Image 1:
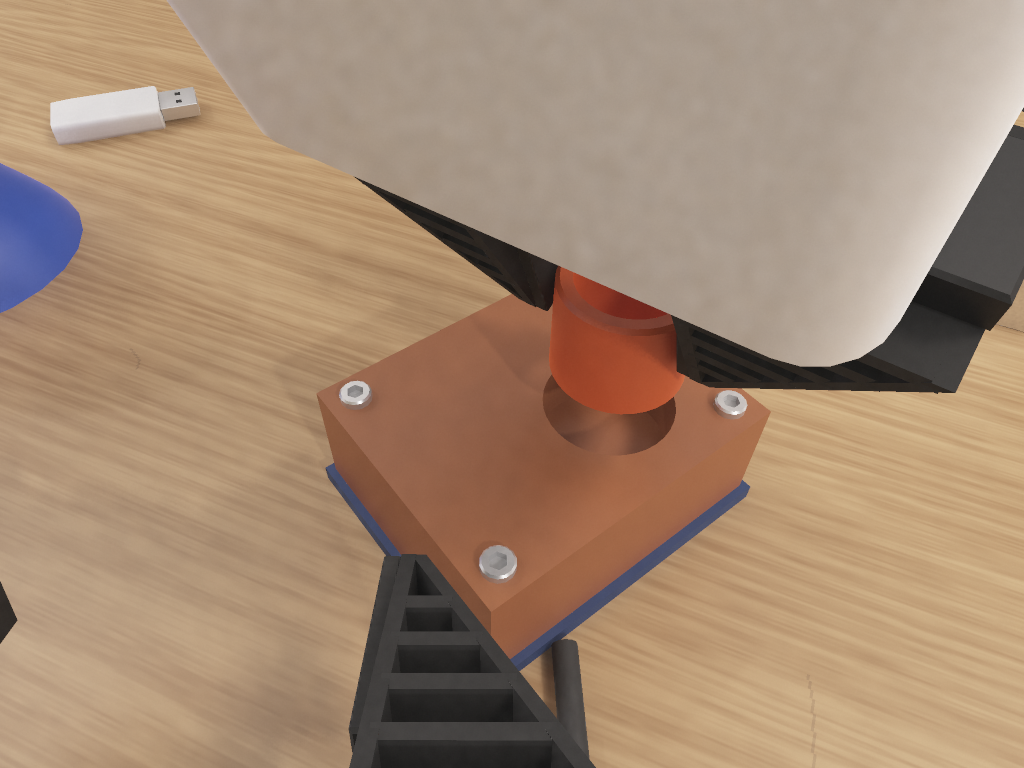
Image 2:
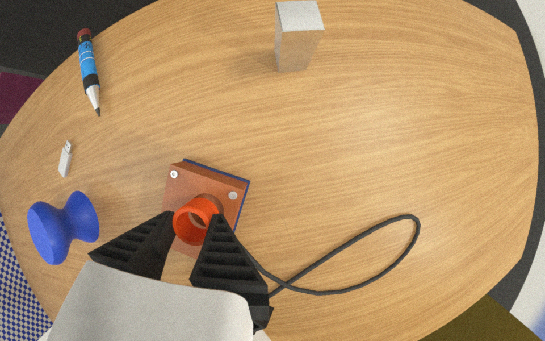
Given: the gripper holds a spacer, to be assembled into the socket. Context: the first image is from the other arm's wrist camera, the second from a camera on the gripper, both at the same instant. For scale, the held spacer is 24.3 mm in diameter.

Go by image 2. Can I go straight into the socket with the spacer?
Yes. It's lined up and straight, so push it straight in.
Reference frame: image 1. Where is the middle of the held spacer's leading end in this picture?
(616, 361)
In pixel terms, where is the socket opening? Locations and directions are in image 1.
(609, 401)
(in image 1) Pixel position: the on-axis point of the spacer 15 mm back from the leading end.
(627, 299)
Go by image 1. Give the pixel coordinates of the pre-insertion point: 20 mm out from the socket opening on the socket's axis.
(622, 325)
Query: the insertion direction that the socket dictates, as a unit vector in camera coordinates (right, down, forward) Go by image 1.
[-0.02, 0.66, 0.75]
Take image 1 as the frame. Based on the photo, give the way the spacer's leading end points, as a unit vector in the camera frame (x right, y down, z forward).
[-0.02, 0.66, 0.75]
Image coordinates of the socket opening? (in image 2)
(206, 210)
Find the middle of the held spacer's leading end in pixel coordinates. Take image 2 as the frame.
(201, 215)
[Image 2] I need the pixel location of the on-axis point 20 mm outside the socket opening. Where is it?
(196, 221)
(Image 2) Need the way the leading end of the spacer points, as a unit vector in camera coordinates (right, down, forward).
[0.00, -0.14, 0.99]
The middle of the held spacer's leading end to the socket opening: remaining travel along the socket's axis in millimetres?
10.9 mm
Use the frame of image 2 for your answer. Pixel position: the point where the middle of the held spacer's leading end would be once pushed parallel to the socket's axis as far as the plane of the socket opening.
(206, 210)
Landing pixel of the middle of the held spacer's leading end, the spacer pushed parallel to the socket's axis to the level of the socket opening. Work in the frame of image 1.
(609, 400)
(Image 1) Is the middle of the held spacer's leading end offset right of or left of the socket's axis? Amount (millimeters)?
right, 0.1 mm
